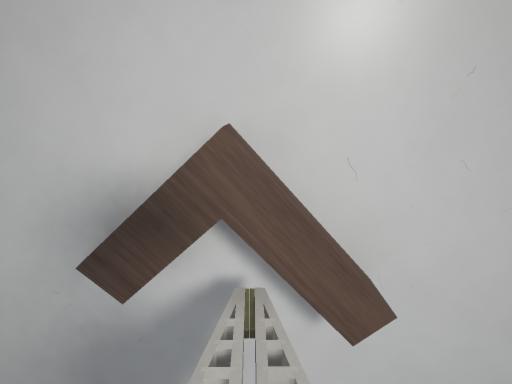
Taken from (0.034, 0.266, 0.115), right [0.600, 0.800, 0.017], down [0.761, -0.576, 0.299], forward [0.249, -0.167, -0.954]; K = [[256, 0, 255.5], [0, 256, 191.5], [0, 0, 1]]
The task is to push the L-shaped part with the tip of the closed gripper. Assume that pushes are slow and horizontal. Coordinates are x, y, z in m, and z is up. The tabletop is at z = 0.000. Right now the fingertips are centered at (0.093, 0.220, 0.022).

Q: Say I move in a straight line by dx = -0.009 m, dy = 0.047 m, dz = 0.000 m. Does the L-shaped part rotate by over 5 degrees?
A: Yes.

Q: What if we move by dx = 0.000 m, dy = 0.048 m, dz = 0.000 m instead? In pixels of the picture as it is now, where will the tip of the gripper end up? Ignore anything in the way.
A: (344, 231)

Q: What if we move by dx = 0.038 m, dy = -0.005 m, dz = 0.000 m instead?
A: (291, 350)
